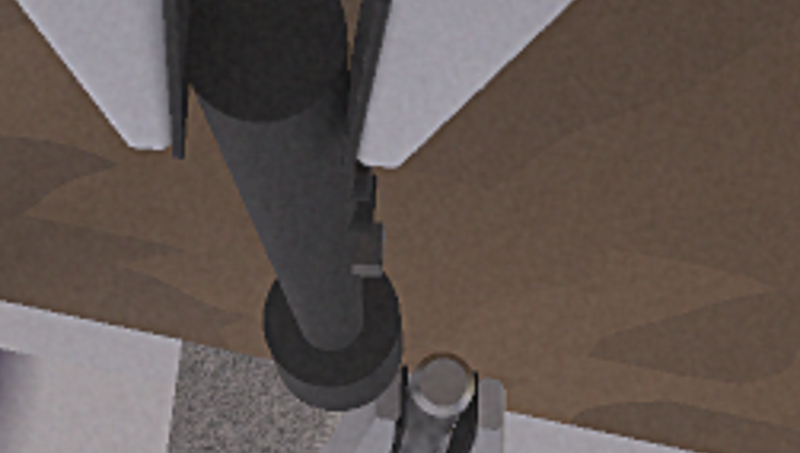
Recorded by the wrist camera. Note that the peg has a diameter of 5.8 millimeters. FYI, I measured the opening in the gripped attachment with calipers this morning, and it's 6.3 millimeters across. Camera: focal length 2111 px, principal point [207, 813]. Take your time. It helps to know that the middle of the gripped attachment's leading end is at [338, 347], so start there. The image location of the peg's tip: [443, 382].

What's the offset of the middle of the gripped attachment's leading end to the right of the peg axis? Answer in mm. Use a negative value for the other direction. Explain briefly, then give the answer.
Leading end at [338, 347], peg at [443, 382]
Gap along the axis ≈ 0.8 mm
Pushed straight on, it lands at [337, 349]
Its miss has a component of 105.6 px to the left
Scale that way ≈ 11.14 px/mm
Offset = 105.6 / 11.14 = 9.5 mm
So: -9.5

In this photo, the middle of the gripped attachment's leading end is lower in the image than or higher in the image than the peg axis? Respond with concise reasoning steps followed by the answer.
Leading end at [338, 347], peg at [443, 382]
Gap along the axis ≈ 0.8 mm
Pushed straight on, it lands at [337, 349]
Its miss has a component of 33.5 px toward the top of the picture
Scale that way ≈ 11.17 px/mm
Offset = 33.5 / 11.17 = 3.0 mm
So: higher

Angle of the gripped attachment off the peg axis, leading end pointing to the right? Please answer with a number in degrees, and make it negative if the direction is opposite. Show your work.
Leading end at [338, 347]
50 mm back along its center line: [299, 185]
If it were straight, that would be at [382, 188]
The difference has a component of 83.4 px to the left
At about 15.19 px/mm, that's 83.4 / 15.19 = 5.5 mm
Its rear end leans asin(5.5 / 50) = 6° that way, so its leading end points to the right
So: 6

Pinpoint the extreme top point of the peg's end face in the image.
[443, 358]

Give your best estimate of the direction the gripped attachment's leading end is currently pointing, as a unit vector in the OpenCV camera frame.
[0.11, -0.01, 0.99]

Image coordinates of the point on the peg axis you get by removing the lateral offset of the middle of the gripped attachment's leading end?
[444, 381]

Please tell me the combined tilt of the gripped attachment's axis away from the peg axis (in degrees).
6 degrees
